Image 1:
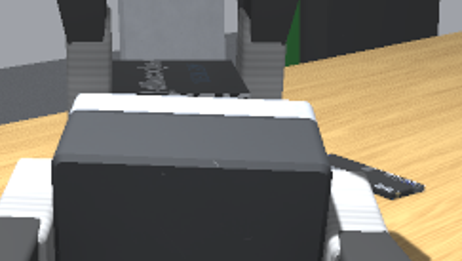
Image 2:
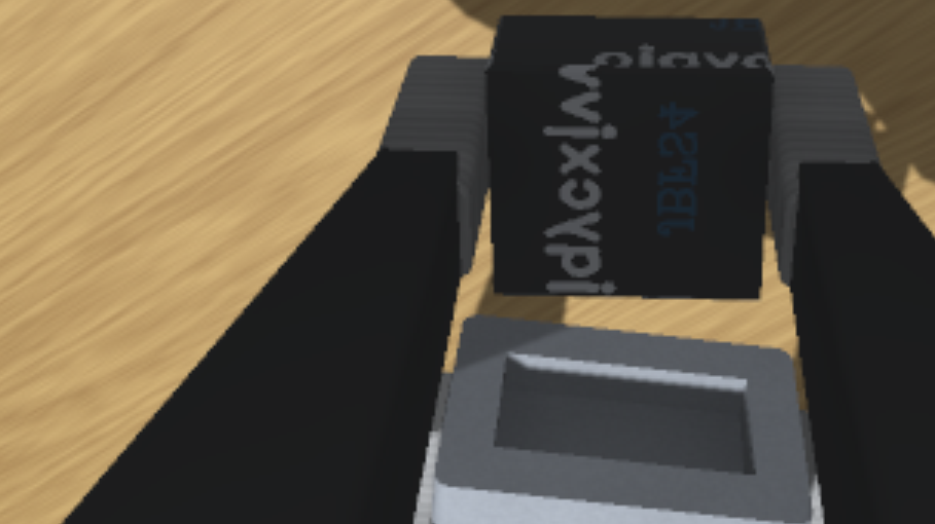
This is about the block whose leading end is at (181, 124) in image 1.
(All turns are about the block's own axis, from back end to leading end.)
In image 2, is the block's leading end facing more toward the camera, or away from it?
Away
